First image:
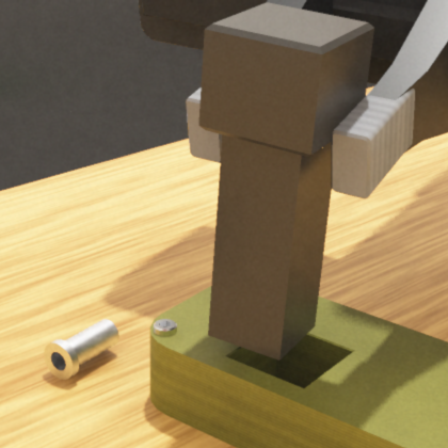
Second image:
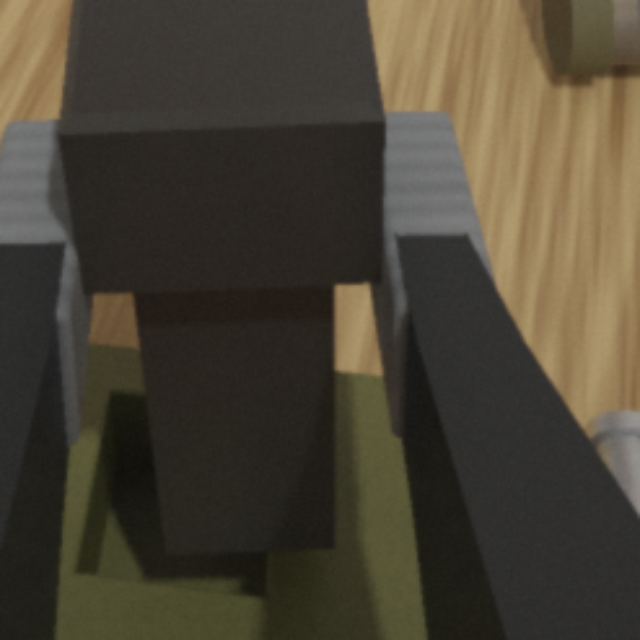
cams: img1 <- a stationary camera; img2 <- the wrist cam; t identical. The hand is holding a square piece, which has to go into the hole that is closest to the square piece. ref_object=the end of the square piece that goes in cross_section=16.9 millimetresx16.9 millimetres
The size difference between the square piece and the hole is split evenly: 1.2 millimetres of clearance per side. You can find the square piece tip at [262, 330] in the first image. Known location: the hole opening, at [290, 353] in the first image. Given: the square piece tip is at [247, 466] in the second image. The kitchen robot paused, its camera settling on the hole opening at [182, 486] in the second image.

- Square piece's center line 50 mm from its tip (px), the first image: [283, 106]
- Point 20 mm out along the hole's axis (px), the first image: [296, 268]
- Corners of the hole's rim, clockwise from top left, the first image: [226, 356], [278, 322], [353, 350], [303, 387]
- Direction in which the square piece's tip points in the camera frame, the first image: [-0.07, 0.89, 0.45]
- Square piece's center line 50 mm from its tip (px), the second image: [227, 142]
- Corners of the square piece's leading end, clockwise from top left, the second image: [168, 392], [321, 387], [335, 548], [166, 554]
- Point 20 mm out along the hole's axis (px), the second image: [179, 375]
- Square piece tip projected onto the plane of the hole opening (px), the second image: [247, 484]
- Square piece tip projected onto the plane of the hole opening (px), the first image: [261, 344]

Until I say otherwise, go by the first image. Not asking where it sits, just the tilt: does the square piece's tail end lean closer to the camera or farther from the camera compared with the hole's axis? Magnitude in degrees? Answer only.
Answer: Closer, 1 deg

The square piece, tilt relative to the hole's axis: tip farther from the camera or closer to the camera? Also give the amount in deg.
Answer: Farther, 1 deg

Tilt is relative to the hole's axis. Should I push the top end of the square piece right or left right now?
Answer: Left

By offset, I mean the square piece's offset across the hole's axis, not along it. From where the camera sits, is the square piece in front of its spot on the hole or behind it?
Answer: behind

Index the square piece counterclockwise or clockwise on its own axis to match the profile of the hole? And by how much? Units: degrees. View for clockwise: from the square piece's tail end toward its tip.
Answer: Clockwise, 8 deg

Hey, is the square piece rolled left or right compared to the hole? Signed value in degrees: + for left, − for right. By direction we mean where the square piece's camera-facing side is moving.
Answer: -8

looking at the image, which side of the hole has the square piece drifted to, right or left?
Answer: left

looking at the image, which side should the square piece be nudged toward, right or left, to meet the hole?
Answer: right
